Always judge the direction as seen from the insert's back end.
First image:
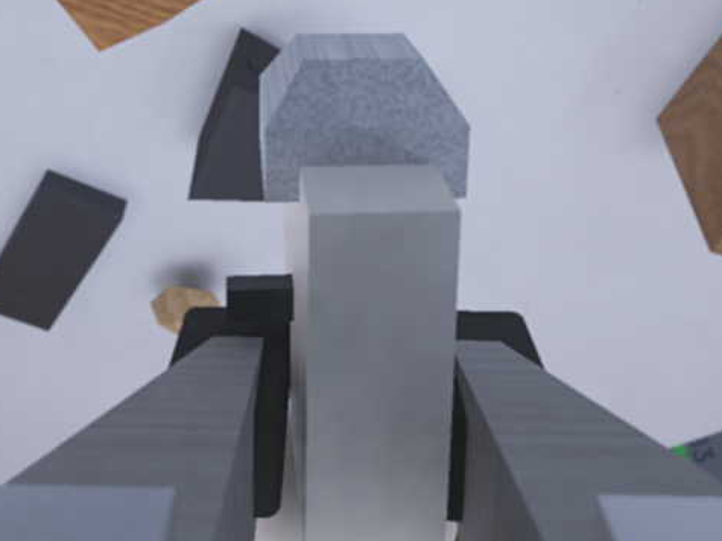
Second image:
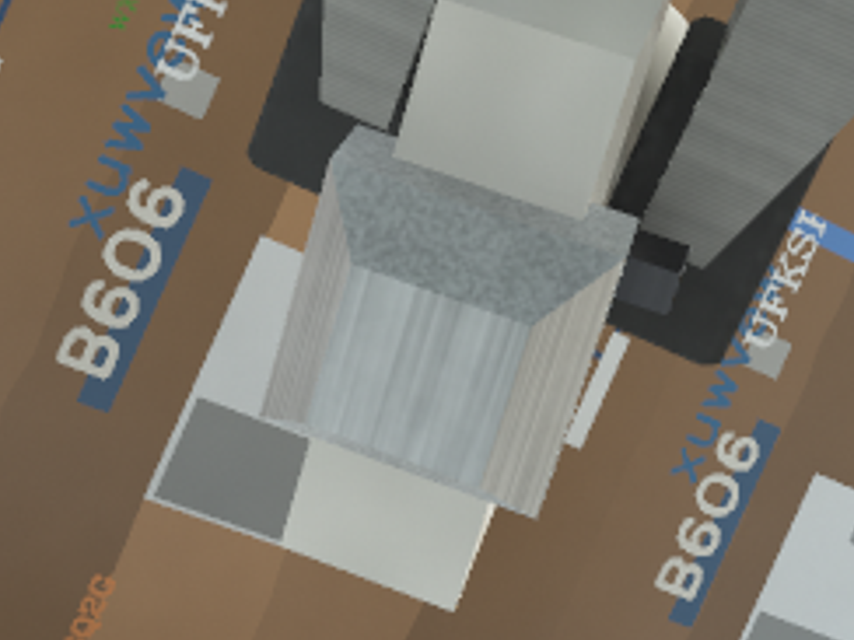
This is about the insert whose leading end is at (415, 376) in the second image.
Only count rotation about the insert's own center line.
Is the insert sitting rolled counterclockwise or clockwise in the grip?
clockwise
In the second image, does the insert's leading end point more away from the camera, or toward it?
toward
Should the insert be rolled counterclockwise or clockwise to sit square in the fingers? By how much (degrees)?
counterclockwise, 6°
